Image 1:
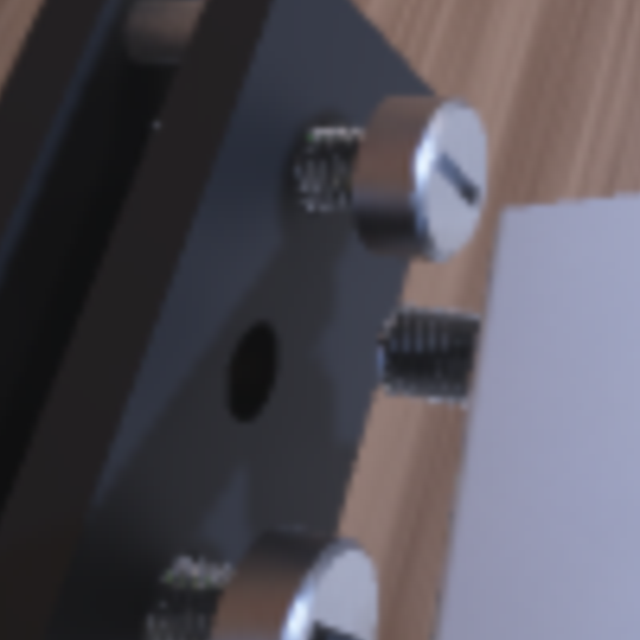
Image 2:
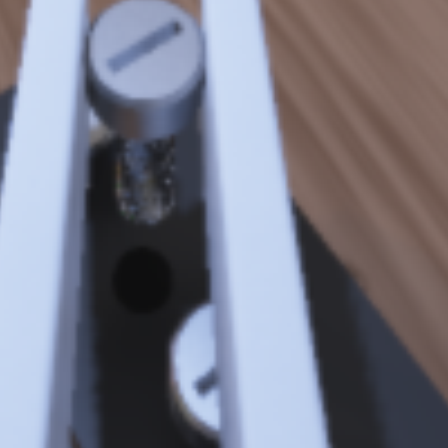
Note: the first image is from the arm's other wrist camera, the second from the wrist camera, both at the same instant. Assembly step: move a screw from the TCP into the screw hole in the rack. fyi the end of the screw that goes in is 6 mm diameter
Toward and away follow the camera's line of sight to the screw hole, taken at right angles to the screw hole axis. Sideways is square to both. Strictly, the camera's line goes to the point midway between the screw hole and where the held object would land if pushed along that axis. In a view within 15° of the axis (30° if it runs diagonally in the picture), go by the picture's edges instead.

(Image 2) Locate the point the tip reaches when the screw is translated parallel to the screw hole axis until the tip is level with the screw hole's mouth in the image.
(145, 239)
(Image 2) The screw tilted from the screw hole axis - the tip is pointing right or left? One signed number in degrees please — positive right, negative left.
0
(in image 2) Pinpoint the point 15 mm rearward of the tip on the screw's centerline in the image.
(145, 114)
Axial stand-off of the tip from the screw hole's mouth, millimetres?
9.1 mm
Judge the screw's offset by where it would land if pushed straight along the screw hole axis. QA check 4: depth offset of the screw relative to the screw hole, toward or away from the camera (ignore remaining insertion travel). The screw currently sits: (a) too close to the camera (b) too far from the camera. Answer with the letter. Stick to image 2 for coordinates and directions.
b
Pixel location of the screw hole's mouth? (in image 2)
(142, 279)
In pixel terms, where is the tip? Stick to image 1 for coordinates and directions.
(395, 349)
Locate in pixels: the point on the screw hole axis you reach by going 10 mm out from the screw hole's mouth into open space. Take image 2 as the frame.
(142, 232)
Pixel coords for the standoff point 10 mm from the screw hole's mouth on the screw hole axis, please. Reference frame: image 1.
(379, 388)
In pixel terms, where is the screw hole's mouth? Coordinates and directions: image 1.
(253, 371)
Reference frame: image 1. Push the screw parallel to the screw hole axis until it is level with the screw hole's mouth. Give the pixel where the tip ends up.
(283, 334)
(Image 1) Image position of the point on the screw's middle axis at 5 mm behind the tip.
(459, 357)
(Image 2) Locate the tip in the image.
(145, 195)
